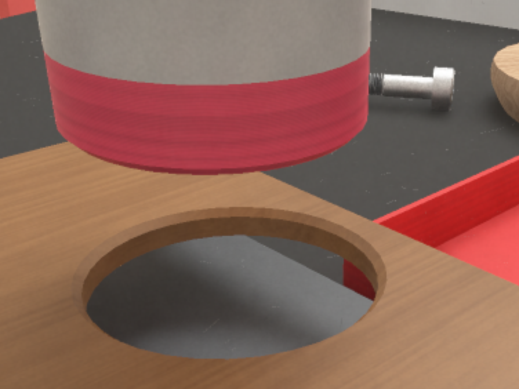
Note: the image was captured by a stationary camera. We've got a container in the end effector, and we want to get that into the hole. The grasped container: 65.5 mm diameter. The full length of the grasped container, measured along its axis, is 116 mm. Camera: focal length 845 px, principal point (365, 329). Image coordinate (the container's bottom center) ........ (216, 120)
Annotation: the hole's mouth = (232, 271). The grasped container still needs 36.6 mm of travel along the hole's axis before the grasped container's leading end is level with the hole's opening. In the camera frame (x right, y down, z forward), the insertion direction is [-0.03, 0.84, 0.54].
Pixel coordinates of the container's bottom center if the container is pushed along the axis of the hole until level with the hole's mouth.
(225, 269)
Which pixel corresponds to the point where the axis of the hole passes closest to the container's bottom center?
(223, 122)
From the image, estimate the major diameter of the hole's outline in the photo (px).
296 px
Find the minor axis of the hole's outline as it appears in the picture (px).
143 px
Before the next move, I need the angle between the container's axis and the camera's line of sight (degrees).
71°
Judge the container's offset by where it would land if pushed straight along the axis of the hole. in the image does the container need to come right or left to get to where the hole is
right
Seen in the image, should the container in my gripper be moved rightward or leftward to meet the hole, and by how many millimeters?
Rightward, 1.6 mm
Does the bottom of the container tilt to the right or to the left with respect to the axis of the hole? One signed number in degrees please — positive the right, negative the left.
0
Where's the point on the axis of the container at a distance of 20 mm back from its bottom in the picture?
(209, 24)
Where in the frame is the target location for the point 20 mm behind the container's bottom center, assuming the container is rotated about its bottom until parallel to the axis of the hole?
(210, 24)
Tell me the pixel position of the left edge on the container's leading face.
(68, 123)
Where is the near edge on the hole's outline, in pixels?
(238, 352)
